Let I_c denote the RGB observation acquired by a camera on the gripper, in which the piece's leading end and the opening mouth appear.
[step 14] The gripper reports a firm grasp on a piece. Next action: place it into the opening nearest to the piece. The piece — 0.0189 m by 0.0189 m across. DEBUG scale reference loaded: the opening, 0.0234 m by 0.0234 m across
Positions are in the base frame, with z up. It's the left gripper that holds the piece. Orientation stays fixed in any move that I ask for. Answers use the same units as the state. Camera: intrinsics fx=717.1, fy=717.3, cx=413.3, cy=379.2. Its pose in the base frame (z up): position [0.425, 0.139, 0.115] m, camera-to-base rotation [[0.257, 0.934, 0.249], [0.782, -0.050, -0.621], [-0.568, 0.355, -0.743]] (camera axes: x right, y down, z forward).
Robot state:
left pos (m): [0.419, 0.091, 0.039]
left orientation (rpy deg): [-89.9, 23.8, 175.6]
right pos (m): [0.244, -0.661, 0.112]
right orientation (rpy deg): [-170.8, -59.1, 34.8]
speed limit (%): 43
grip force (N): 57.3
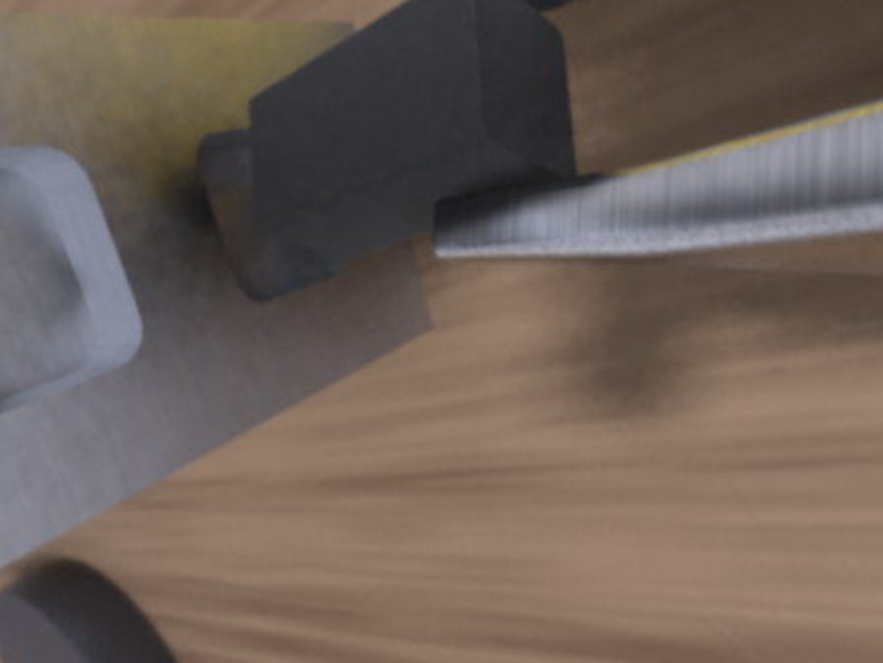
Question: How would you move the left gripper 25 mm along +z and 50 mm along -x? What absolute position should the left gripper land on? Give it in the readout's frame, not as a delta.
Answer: [0.369, 0.091, 0.064]
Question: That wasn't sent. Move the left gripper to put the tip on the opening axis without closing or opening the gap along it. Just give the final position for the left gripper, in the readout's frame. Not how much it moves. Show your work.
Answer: Now at [0.419, 0.091, 0.039]
Move by [0.003, 0.000, 0.000]
x: 0.419 + 0.003 = 0.422
y: 0.091 + 0.000 = 0.091
z: 0.039 + 0.000 = 0.039
Final answer: [0.422, 0.091, 0.039]
